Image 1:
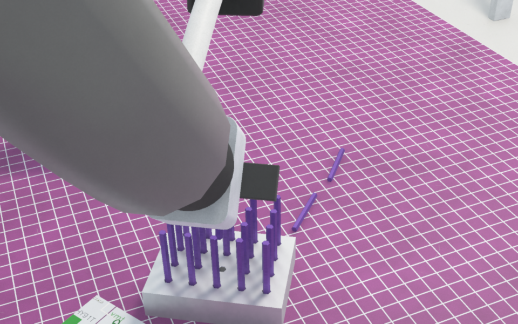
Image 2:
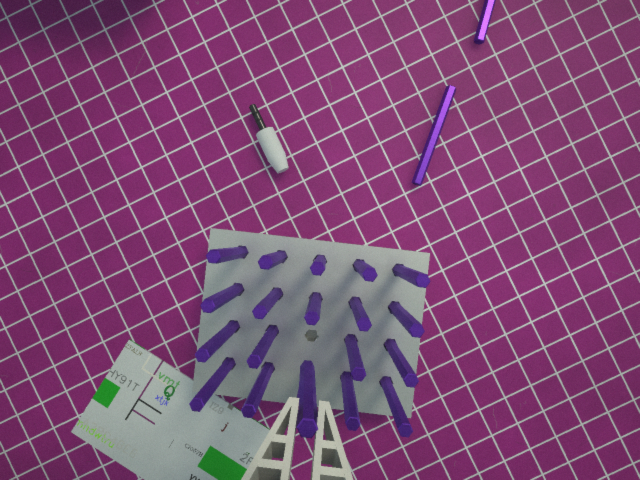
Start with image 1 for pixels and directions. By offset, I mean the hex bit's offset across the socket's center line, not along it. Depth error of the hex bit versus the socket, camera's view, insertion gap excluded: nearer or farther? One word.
nearer

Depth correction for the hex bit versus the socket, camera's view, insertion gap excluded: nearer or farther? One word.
farther

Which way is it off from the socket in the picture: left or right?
Left

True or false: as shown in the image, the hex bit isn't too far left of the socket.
False
